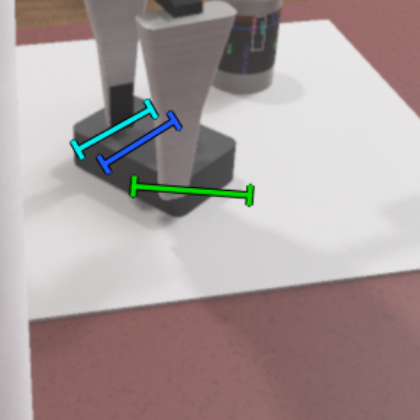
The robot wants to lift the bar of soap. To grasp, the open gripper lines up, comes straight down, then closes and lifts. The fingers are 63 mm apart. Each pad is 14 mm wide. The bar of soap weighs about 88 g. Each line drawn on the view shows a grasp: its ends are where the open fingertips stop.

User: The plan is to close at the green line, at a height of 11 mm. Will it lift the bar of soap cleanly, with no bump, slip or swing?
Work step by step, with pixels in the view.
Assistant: Open fingertips: (133, 186) and (249, 195)
Way in: a finger hits the bar of soap at (134, 159).
Answer: No
